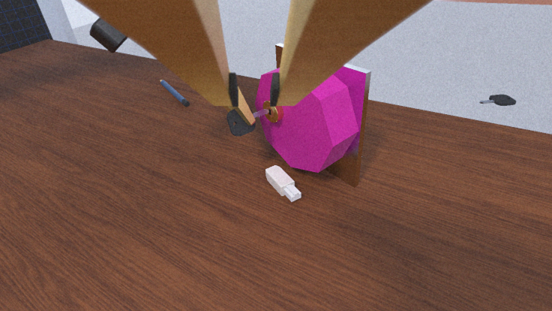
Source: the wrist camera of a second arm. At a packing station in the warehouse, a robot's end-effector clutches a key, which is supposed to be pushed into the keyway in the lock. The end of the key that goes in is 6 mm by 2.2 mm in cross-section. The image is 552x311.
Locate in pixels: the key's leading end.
(268, 110)
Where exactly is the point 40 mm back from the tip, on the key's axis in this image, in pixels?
(234, 123)
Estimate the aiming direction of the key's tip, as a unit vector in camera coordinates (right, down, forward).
[0.84, -0.34, 0.42]
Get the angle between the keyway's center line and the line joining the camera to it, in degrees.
58 degrees
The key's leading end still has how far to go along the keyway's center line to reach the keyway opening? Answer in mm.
2.2 mm
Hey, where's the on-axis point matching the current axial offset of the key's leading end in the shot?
(268, 112)
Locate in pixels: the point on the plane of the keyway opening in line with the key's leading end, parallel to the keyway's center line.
(269, 110)
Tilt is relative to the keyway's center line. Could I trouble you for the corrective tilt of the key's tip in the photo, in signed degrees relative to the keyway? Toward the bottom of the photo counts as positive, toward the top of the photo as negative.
-4°
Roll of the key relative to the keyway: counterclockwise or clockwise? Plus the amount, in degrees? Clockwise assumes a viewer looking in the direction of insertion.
Can't tell exactly from this view: somewhere between 3 degrees counterclockwise and 77 degrees counterclockwise. A closer look or another angle would help.
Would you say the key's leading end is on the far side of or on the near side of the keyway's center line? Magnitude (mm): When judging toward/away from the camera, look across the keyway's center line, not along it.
near side, 1.5 mm
